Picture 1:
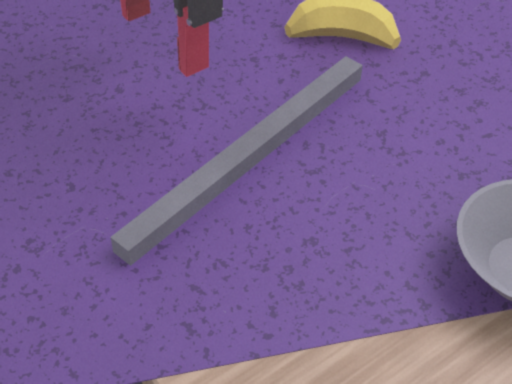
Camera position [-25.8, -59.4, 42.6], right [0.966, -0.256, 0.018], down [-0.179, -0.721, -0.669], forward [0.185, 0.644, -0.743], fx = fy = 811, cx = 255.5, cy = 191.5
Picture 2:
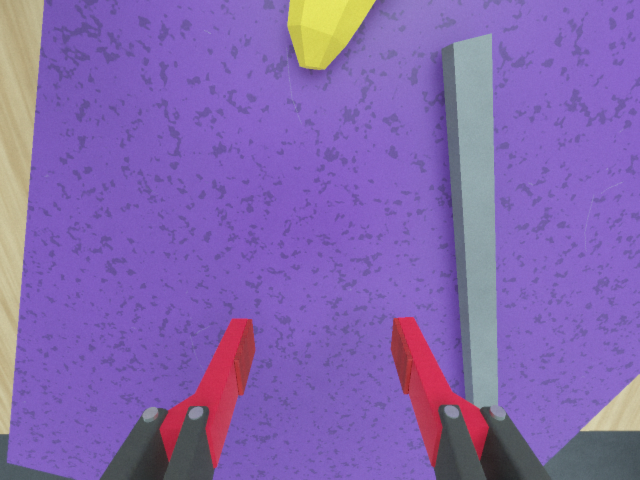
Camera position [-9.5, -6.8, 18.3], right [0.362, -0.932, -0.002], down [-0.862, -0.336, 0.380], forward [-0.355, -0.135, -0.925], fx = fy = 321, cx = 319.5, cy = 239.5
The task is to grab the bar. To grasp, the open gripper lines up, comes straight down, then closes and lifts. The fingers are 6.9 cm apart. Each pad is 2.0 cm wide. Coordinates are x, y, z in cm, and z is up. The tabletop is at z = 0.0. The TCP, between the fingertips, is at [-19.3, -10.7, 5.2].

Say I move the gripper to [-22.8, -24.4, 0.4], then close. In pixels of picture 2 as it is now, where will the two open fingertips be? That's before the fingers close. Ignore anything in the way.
[430, 384] and [524, 383]

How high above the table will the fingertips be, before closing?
0.4 cm

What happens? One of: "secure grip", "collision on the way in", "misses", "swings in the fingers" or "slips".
secure grip

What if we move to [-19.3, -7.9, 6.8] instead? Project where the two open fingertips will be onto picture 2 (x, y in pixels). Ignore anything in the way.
[185, 339] and [340, 338]

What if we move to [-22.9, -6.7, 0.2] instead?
[194, 308] and [297, 308]

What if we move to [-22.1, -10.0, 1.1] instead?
[242, 324] and [348, 323]

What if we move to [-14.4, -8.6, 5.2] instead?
[239, 236] and [397, 235]

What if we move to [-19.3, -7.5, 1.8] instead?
[211, 280] and [329, 279]

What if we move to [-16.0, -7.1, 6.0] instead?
[189, 263] and [351, 262]
